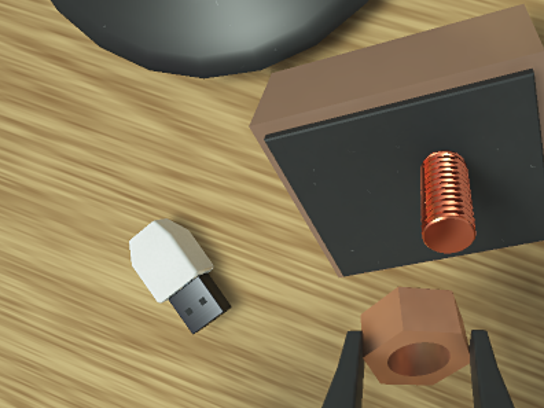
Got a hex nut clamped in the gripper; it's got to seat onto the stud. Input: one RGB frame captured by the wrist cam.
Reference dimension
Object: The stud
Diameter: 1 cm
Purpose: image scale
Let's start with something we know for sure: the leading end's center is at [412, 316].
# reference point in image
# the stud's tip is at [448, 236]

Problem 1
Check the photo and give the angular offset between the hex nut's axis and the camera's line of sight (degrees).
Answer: 55.4
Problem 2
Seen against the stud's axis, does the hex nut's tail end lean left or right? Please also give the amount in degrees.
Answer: 6.6° right
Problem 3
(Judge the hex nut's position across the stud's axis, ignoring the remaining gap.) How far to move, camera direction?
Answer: 7.4 mm toward the camera.
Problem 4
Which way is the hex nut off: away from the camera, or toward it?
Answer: away
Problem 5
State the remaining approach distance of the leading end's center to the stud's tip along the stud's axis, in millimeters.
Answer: 11.8 mm
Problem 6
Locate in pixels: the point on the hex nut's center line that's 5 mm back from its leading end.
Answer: [416, 341]
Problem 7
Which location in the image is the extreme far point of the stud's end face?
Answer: [448, 254]
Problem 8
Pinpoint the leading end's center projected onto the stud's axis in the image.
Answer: [452, 288]
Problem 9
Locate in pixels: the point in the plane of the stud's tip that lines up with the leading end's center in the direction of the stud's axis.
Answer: [412, 264]
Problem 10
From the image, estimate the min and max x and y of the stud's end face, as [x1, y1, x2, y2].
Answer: [422, 217, 475, 254]
